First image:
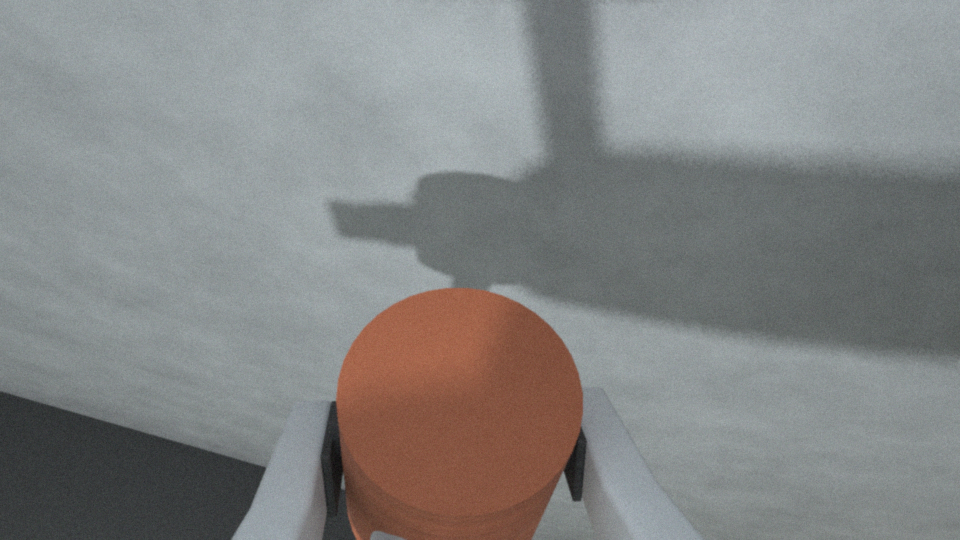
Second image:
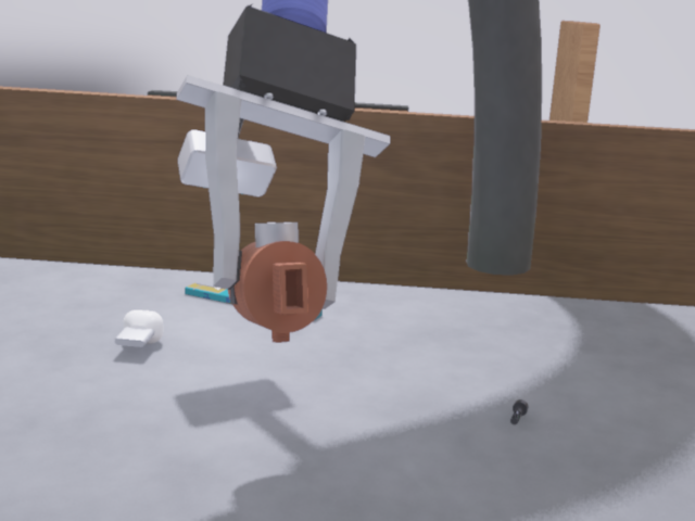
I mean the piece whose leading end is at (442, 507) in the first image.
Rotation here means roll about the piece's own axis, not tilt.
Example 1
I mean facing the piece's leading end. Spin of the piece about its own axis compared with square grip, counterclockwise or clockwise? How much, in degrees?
Counterclockwise, 15°
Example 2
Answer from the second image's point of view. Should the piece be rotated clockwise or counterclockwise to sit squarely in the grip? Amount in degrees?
Clockwise, 15°
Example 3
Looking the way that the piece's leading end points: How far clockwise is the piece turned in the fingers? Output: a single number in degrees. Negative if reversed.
15
